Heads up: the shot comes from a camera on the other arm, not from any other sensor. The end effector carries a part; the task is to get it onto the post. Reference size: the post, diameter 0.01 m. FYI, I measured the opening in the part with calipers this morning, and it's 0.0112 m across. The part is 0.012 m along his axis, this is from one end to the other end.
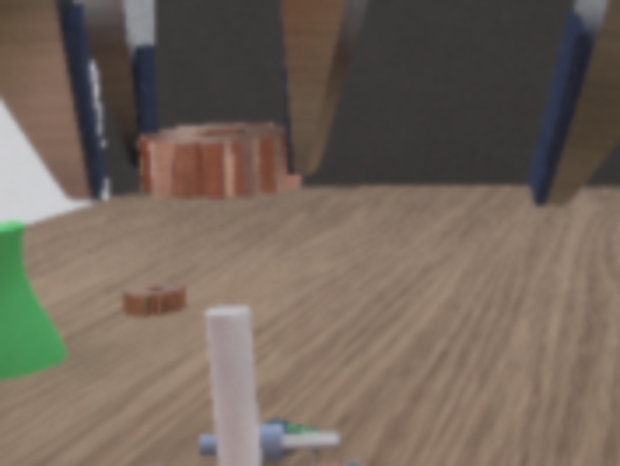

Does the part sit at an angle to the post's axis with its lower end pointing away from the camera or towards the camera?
Away

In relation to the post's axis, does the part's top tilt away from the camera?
No

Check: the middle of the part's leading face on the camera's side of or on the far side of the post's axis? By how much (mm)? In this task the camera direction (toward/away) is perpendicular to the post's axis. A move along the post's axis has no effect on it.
Unclear from this view: somewhere between 4.0 mm to the camera's side and 12.0 mm to the far side. A closer look or another angle would help.
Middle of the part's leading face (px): [221, 185]
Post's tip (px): [227, 310]
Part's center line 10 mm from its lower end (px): [219, 140]
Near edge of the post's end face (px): [227, 315]
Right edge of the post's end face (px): [249, 308]
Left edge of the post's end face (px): [205, 312]
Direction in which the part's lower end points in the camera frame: [0.04, 0.90, 0.43]
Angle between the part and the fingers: 0°

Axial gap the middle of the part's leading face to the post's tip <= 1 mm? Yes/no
No
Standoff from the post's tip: 28.3 mm
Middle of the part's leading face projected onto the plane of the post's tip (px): [231, 310]
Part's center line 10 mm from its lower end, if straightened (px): [218, 140]
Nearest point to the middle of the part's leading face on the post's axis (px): [217, 185]
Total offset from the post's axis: 1.0 mm
